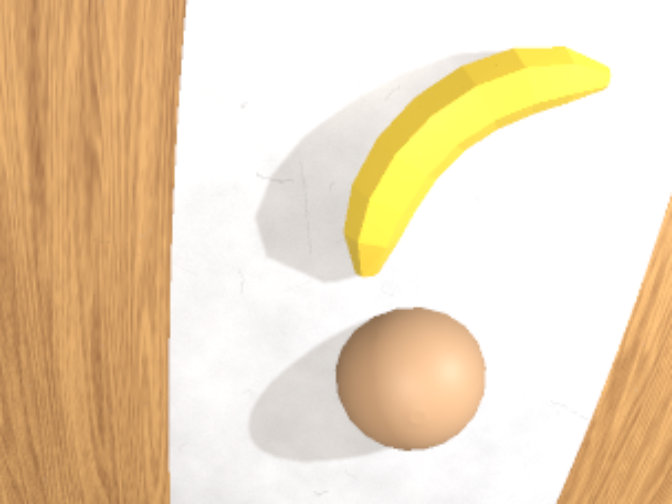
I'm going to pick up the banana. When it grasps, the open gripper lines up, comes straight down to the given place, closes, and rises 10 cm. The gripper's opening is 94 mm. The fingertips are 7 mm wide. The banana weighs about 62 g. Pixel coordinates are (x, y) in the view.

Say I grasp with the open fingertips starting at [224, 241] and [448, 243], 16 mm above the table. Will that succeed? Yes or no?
No
